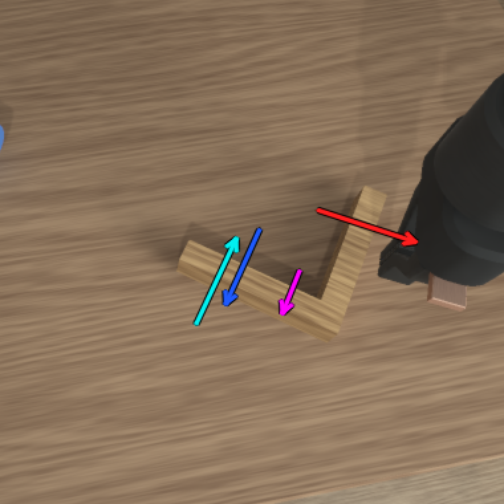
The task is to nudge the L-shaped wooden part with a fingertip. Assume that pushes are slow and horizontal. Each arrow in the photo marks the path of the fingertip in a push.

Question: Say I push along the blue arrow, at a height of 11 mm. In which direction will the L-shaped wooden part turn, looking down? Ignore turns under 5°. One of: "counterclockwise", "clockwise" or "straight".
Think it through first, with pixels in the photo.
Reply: The push goes from (259, 229) to (226, 303).
In the photo, it goes mostly down.
The center of mass is at (301, 272).
The push's line passes left of the center of mass.
Pushing down, left of the center of mass, turns it counterclockwise.
Answer: counterclockwise
